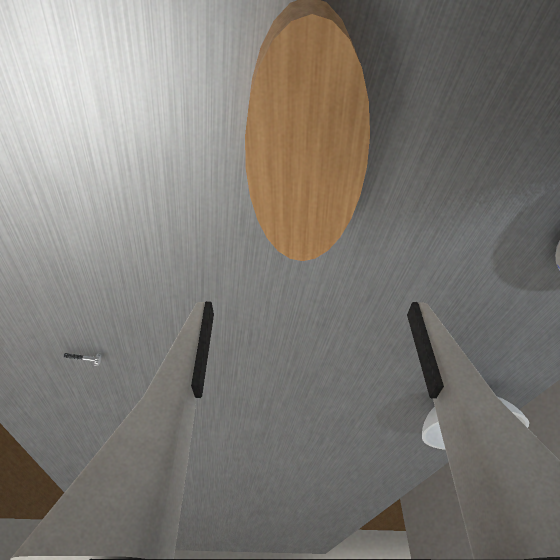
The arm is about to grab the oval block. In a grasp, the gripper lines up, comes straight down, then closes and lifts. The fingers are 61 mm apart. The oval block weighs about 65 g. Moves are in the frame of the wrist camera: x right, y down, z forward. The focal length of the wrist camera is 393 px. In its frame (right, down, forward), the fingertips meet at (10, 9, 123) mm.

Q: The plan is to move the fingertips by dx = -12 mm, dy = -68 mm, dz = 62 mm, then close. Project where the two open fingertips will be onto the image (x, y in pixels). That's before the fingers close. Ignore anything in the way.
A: (210, 153) and (340, 153)

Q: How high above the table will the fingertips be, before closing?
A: 6 mm

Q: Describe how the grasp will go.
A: A finger hits the oval block on the way in.

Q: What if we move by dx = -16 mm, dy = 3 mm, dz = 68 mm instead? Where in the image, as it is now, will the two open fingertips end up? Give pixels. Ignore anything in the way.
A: (203, 304) and (328, 304)

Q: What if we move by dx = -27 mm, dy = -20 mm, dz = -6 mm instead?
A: (119, 239) and (326, 240)
